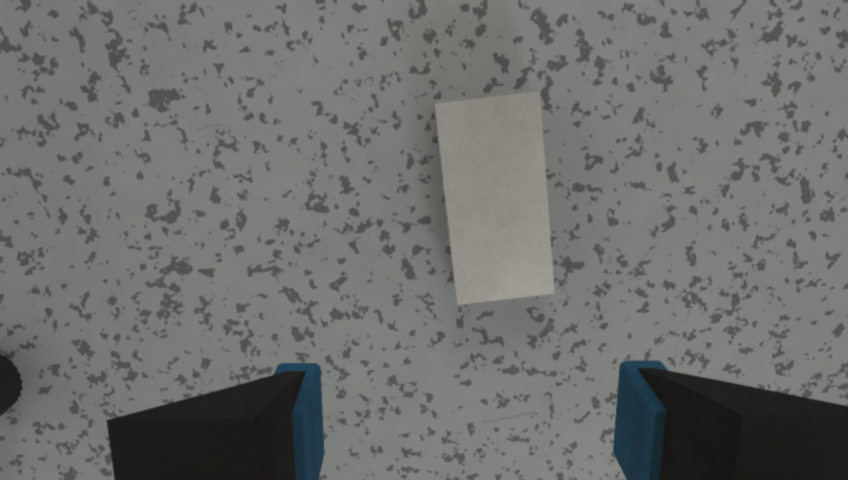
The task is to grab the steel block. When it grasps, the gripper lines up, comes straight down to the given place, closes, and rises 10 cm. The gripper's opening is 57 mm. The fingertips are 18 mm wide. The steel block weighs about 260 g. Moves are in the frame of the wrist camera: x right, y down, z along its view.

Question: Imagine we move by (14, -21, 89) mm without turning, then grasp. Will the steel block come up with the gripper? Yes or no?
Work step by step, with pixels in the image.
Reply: Open fingertips: (408, 278) and (583, 277)
Their height above the table: 10 mm
Way in: clear.
The fingers overlap it by 8 mm from their tips.
Width at the pads: 31 mm
Once gripped, the pads press on it head-on.
Weight: about 260 g
Center of mass: (493, 196), 26 mm horizontally from the middle of where it's gripped
The pads can hold that.
Answer: Yes

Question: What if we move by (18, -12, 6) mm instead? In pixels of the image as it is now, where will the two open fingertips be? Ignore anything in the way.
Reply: (416, 343) and (696, 341)

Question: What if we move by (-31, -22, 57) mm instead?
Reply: (239, 278) and (445, 277)

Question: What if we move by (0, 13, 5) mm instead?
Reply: (326, 470) and (608, 468)

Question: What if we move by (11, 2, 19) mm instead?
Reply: (385, 398) and (642, 396)

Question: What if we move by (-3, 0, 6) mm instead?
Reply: (310, 403) and (589, 400)

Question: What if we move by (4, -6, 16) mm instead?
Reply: (352, 363) and (614, 361)

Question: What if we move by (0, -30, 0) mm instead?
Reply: (322, 257) and (615, 256)
